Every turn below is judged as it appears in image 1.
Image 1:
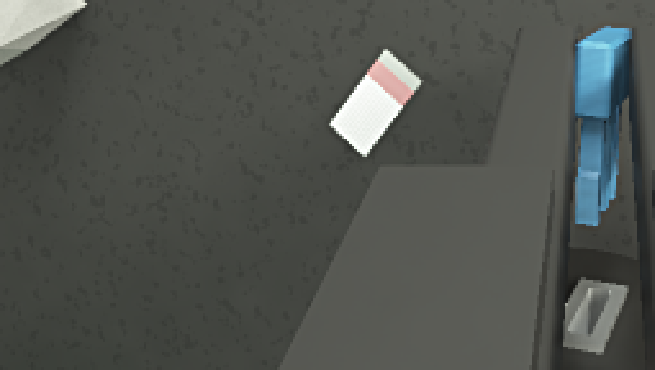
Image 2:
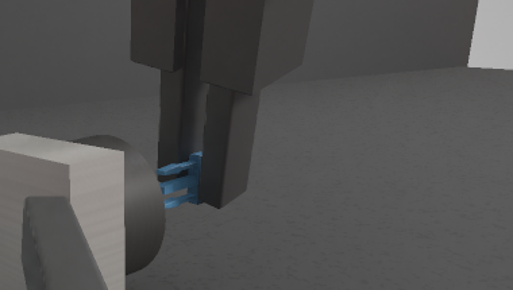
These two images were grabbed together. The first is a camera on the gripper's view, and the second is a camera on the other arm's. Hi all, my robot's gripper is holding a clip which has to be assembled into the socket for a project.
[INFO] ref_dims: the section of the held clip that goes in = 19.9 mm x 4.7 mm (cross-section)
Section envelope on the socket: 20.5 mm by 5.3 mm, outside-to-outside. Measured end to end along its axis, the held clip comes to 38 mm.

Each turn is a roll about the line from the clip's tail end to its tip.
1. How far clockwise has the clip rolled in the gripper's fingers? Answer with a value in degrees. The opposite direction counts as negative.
+13
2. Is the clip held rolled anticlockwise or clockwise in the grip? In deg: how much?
clockwise, 13 degrees
